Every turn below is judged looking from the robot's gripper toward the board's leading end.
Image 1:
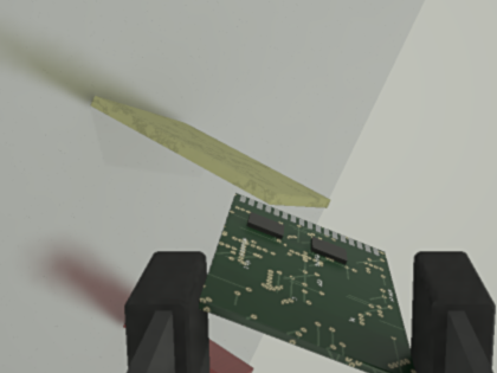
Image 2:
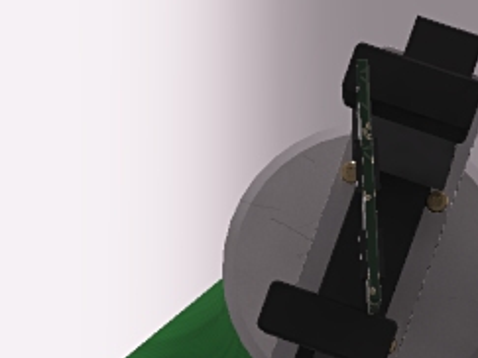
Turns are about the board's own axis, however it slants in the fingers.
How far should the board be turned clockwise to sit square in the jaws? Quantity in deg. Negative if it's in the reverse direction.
-23
